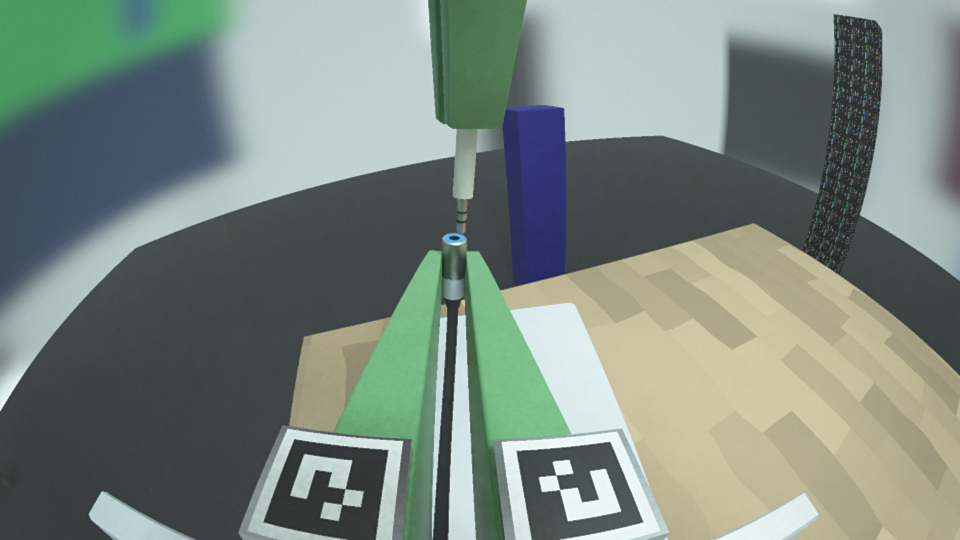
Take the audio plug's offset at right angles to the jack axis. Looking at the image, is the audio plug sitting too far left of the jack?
No

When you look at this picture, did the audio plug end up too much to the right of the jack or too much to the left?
right

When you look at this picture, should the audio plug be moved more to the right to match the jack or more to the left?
left

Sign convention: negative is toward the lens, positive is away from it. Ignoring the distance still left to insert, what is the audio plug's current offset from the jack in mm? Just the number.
5

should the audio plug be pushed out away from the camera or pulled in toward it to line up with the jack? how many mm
pulled in toward the camera, 5 mm

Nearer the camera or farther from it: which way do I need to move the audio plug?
Nearer the camera.
